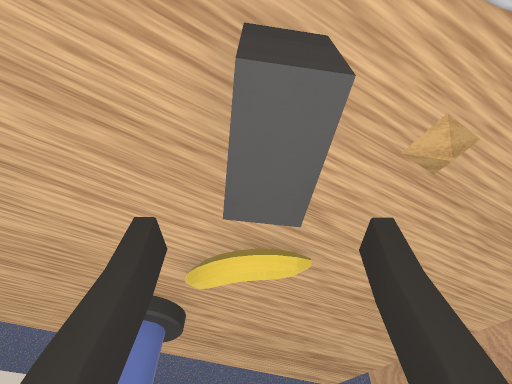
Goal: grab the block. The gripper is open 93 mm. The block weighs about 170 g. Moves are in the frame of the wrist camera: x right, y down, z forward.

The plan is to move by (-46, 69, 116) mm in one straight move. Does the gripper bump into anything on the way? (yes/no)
no

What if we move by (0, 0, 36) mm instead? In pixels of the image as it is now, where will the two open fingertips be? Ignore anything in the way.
(182, 225) and (340, 225)

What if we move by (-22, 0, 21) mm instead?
(134, 228) and (308, 229)
